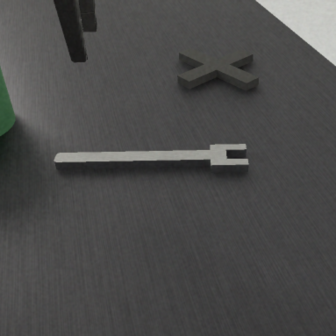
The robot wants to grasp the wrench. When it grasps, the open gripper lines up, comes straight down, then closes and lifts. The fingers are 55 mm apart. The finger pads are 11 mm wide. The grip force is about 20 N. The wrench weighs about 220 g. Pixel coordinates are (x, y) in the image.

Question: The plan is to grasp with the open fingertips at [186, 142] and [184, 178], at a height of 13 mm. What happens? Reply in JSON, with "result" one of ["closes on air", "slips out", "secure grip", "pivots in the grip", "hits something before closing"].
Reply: {"result": "closes on air"}
